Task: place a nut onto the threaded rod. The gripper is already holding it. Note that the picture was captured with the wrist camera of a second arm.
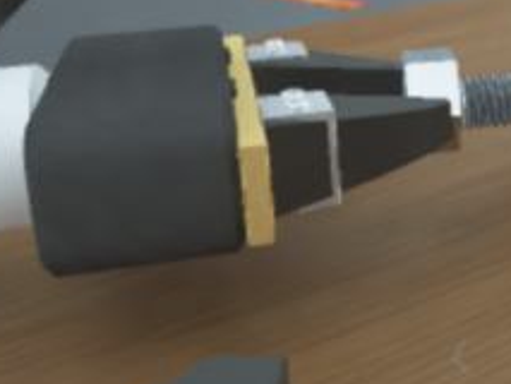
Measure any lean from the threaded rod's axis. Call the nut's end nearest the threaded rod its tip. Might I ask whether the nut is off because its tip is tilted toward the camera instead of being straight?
Yes
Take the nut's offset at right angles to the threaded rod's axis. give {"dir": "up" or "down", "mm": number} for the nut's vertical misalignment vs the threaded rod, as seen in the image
{"dir": "up", "mm": 2}
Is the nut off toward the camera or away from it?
toward
